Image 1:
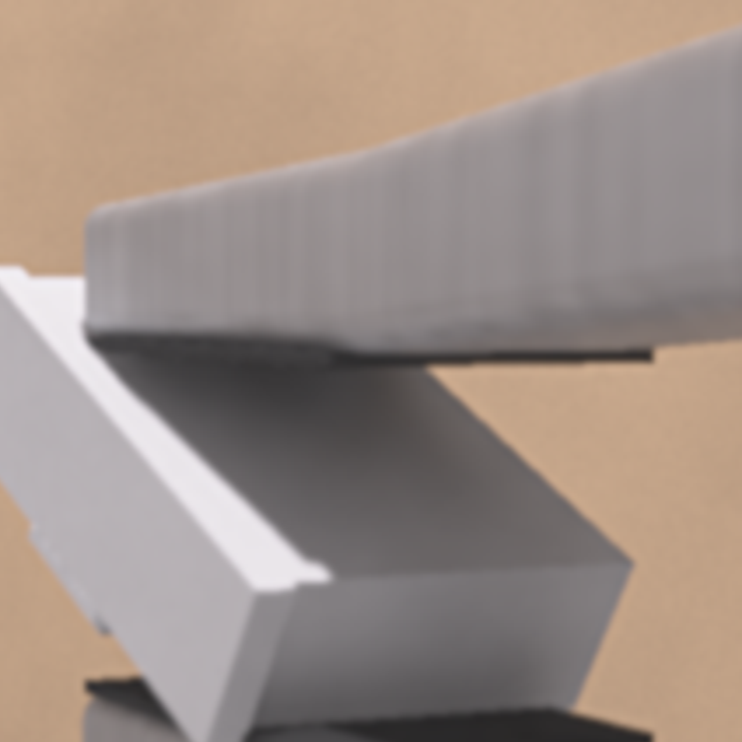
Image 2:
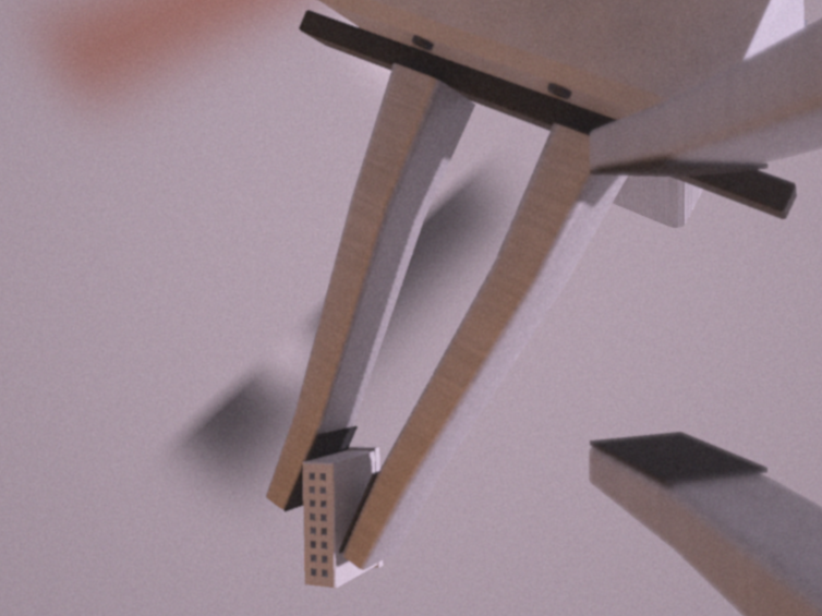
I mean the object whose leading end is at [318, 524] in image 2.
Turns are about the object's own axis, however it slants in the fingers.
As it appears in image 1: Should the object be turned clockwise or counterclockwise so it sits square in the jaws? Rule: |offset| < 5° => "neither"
counterclockwise
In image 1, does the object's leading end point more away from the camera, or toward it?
away
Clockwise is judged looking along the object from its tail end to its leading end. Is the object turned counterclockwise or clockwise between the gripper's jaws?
clockwise
